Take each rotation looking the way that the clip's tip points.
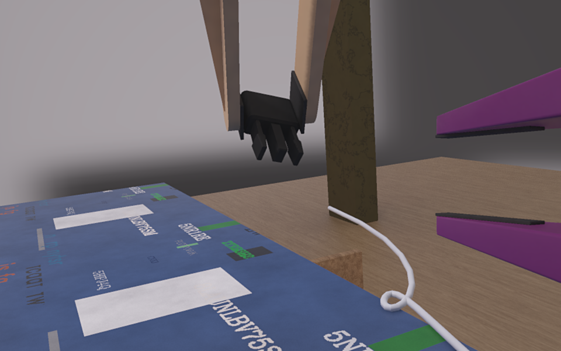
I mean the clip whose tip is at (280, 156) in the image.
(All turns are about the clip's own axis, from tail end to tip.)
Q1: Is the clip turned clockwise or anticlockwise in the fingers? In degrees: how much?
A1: Anticlockwise, 18.7°

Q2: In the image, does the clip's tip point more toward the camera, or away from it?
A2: Toward
